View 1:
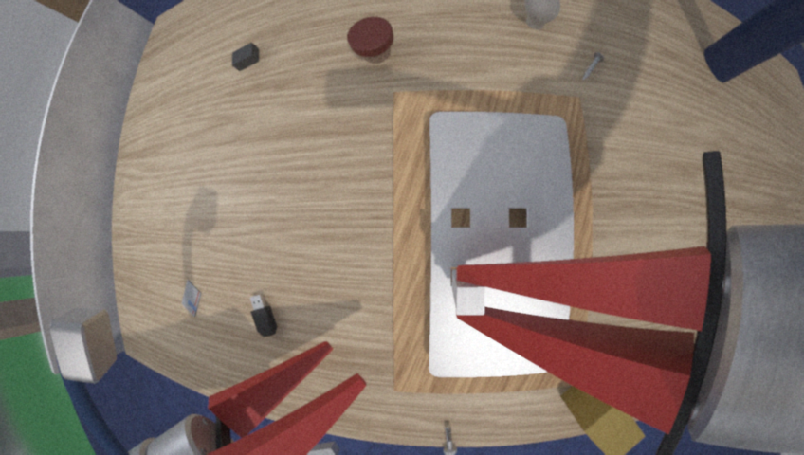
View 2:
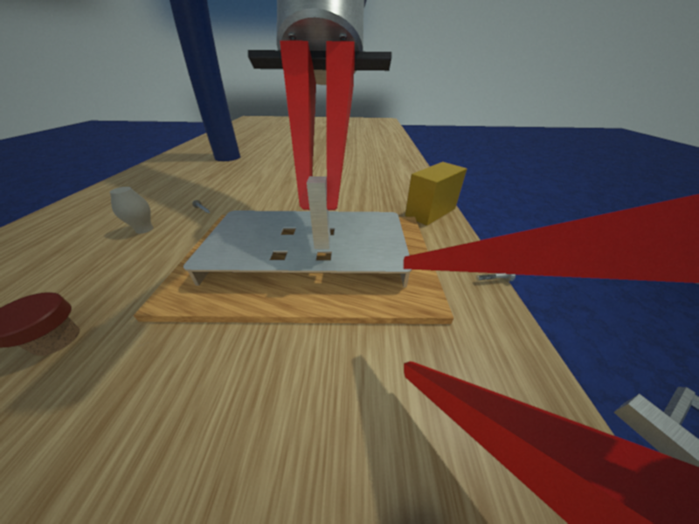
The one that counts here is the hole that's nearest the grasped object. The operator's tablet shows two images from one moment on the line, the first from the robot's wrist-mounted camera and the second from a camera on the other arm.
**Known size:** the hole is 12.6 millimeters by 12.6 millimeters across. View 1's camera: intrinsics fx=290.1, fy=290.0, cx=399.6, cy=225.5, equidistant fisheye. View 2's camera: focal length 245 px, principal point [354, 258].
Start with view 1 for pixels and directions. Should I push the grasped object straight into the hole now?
Yes. It's lined up and straight, so slide it straight in.
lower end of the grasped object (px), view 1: [461, 279]
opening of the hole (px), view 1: [460, 276]
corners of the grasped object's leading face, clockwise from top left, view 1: [452, 269], [471, 269], [471, 289], [451, 289]
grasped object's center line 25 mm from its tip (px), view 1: [465, 287]
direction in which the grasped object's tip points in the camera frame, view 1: [0.14, 0.01, 0.99]
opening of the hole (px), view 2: [323, 255]
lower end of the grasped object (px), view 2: [322, 244]
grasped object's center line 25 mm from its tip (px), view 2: [320, 217]
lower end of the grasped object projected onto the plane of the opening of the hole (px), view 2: [323, 255]
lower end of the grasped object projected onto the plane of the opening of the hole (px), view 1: [460, 276]
